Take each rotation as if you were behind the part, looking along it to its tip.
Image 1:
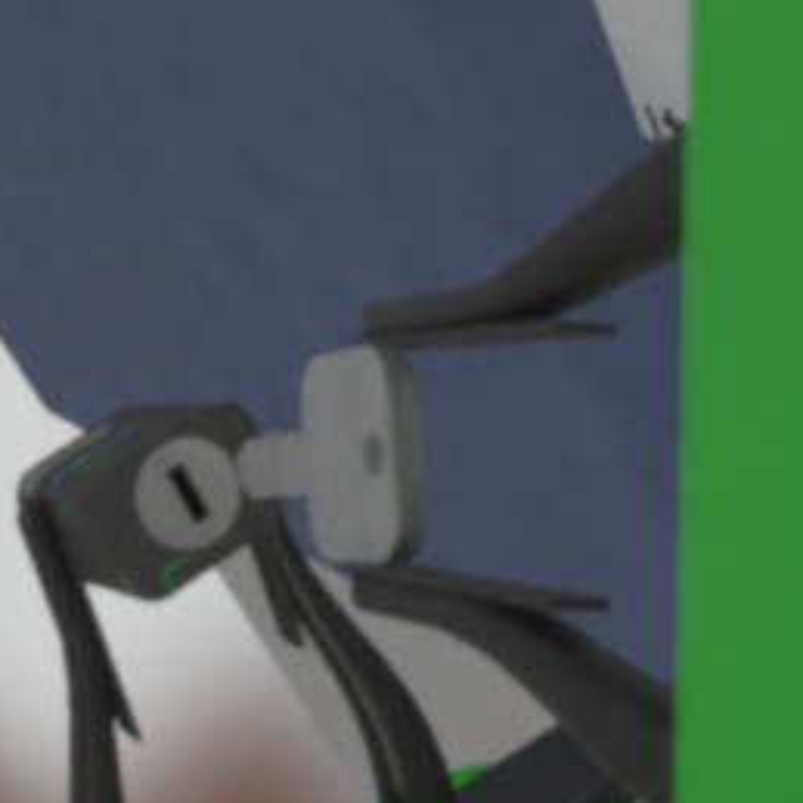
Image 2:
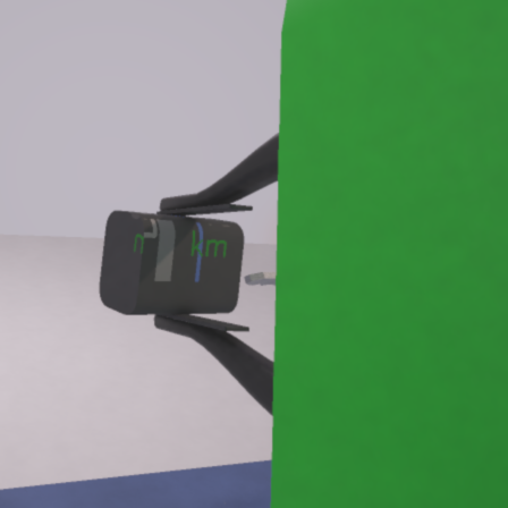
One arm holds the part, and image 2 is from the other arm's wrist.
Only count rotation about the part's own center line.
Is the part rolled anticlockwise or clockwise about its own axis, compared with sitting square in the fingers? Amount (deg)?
Anticlockwise, 6 degrees
